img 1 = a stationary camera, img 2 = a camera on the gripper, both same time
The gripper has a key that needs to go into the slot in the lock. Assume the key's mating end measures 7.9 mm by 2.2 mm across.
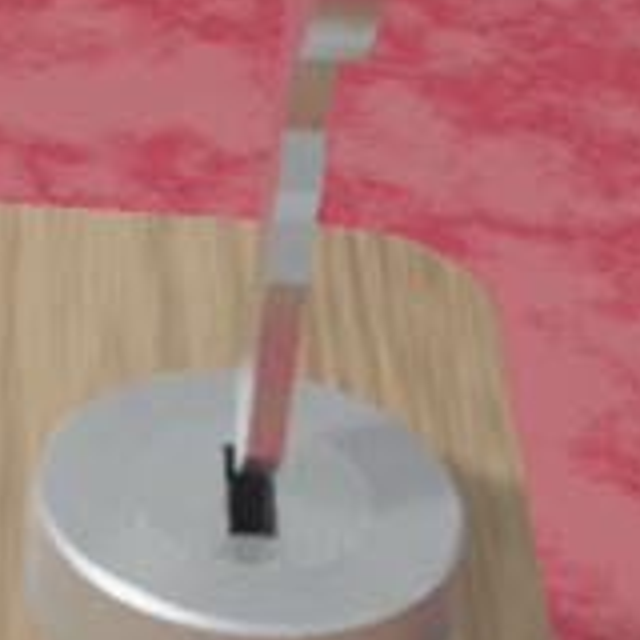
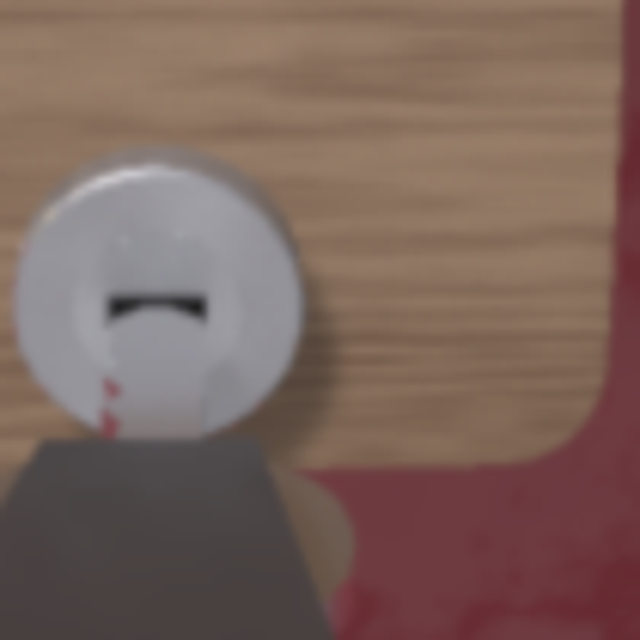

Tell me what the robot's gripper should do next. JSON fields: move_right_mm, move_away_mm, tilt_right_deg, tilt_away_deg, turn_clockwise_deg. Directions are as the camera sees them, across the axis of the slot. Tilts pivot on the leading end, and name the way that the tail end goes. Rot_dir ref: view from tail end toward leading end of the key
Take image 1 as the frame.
{"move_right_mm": -0.1, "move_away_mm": 0.0, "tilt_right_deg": 0, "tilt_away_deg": 0, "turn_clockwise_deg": 0}
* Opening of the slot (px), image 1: (250, 490)
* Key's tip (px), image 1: (255, 460)
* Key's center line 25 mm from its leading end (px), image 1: (306, 81)
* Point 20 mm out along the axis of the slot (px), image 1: (290, 195)
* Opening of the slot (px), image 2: (157, 311)
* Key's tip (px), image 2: (156, 321)
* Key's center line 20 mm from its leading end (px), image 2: (148, 418)
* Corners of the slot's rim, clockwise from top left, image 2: (105, 295), (208, 294), (208, 326), (106, 327)
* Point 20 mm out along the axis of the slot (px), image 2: (149, 405)
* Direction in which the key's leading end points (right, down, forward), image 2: [0.04, -0.33, 0.94]
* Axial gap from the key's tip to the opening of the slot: 2.2 mm
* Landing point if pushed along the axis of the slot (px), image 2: (157, 312)
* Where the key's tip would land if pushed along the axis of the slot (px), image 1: (251, 491)

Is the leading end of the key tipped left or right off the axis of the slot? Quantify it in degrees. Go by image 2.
0°
